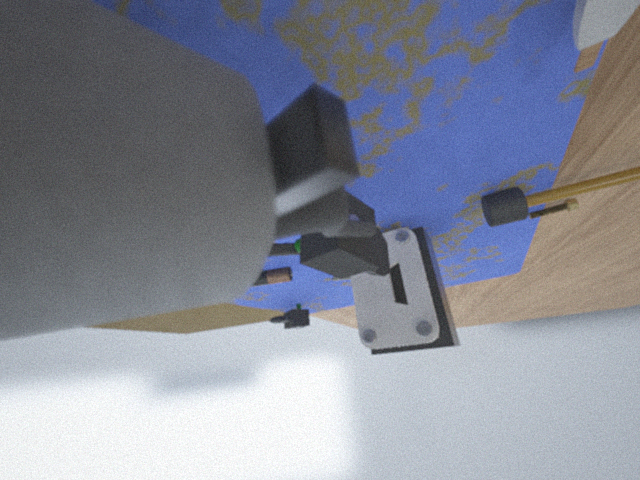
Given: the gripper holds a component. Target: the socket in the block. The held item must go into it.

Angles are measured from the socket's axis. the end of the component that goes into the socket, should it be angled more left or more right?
left
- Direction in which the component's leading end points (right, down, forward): [0.71, 0.33, 0.63]
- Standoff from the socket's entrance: 21.8 mm
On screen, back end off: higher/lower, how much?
Higher, 5°
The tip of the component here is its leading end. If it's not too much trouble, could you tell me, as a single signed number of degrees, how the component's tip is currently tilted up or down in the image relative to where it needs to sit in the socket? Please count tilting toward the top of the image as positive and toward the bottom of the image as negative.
-5°
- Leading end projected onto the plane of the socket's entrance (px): (400, 269)
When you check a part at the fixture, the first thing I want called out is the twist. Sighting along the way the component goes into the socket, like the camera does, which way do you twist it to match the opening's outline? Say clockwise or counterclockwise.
counterclockwise
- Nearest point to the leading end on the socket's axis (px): (381, 274)
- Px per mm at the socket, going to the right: 2.1
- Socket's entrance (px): (396, 283)
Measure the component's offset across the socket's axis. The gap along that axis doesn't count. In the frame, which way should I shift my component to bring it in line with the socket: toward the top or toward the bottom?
bottom
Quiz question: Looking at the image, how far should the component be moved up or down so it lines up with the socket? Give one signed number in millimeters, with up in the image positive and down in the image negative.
-6.4 mm
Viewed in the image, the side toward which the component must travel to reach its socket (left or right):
Left
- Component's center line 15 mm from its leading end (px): (363, 247)
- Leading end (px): (385, 258)
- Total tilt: 15°
